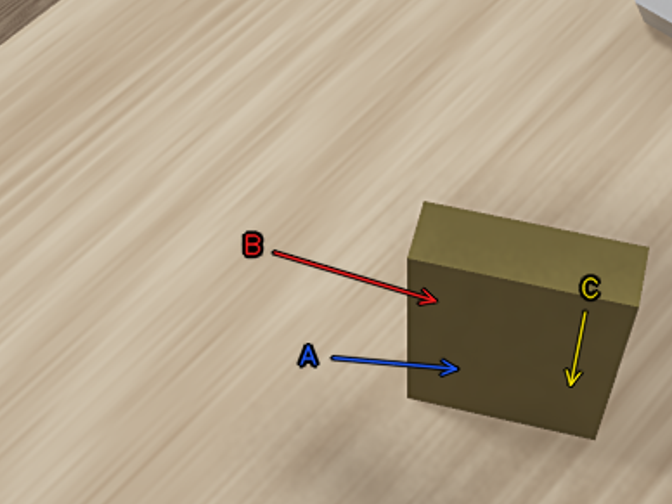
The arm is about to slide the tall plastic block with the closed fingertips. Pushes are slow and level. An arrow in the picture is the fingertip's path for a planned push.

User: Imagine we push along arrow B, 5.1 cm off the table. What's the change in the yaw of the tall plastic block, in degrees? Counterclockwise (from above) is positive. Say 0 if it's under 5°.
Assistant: 0
